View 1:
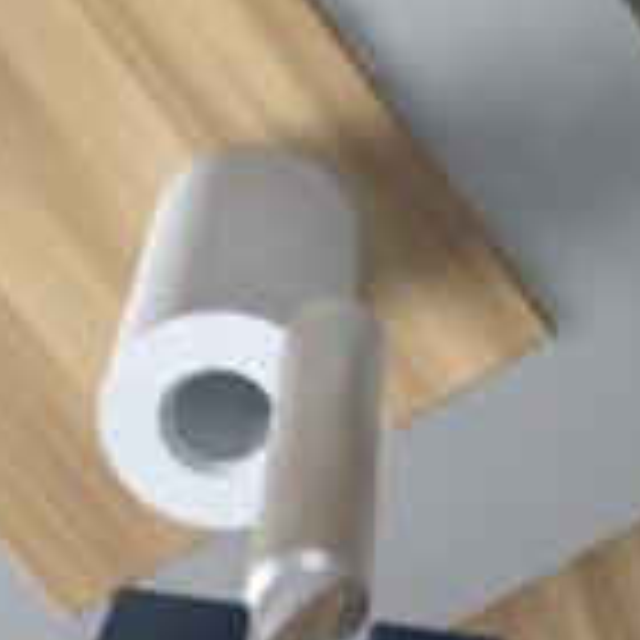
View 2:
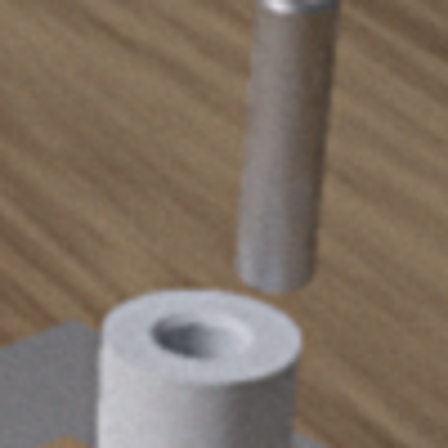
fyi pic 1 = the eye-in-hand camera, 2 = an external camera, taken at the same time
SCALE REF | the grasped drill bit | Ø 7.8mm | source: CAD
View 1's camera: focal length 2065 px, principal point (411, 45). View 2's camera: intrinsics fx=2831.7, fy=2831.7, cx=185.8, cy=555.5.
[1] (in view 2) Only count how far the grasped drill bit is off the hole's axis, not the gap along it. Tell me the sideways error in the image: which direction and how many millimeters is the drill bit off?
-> Right, 7 mm
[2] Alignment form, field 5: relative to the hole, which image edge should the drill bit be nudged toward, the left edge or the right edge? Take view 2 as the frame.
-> Left edge
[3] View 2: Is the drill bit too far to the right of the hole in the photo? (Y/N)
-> Y
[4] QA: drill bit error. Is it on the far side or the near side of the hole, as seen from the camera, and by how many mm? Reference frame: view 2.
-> Far side, 10 mm
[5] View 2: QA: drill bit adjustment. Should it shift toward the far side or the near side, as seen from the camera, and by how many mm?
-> Near side, 10 mm
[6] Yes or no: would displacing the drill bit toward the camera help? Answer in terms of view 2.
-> Yes
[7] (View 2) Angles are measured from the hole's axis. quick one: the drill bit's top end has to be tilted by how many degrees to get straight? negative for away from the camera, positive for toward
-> -4.1°
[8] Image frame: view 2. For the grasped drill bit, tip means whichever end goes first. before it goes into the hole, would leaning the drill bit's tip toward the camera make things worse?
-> no
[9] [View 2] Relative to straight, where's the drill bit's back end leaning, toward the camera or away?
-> It's leaning toward the camera.
